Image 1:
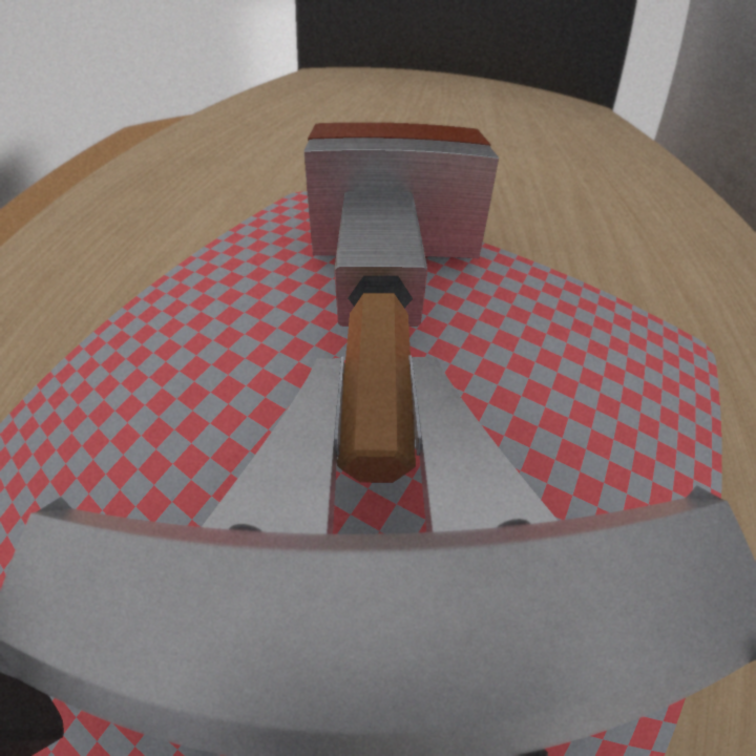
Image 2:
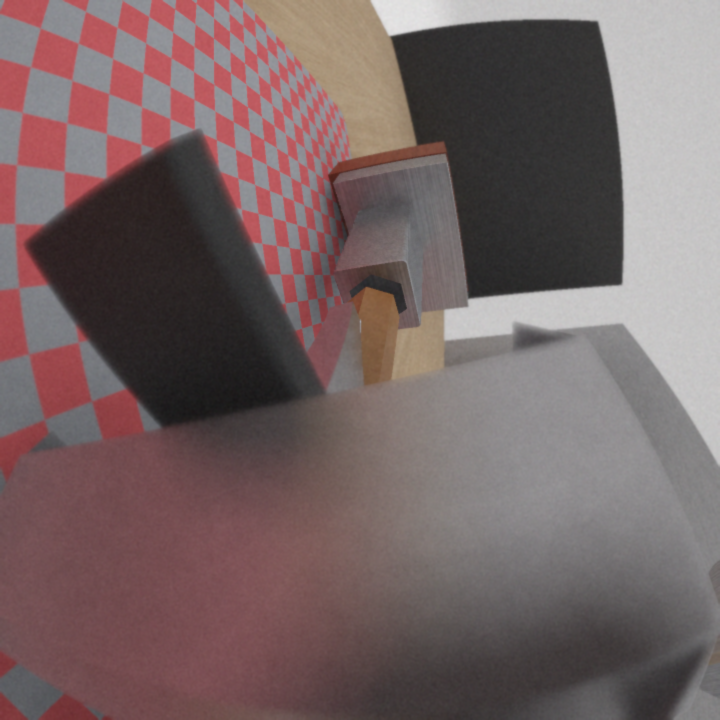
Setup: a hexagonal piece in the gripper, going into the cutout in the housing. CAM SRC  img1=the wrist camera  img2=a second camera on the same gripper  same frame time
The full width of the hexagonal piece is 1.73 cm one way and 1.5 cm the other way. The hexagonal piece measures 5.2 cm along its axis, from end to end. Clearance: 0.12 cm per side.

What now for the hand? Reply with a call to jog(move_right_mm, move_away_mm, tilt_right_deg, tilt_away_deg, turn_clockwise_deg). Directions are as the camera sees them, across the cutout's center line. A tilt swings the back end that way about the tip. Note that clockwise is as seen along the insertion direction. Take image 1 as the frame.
jog(0.5, -0.8, 2, 0, 1)
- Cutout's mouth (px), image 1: [380, 298]
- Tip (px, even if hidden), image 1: [378, 311]
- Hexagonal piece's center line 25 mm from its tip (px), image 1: [377, 375]
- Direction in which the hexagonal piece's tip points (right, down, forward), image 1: [0.00, -0.78, 0.63]
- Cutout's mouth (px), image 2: [378, 299]
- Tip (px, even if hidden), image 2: [373, 307]
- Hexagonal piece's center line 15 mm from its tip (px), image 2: [367, 337]
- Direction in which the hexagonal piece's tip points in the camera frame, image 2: [0.14, -0.67, 0.73]
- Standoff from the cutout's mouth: 5.1 mm
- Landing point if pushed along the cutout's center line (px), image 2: [375, 299]
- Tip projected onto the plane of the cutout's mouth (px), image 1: [378, 300]
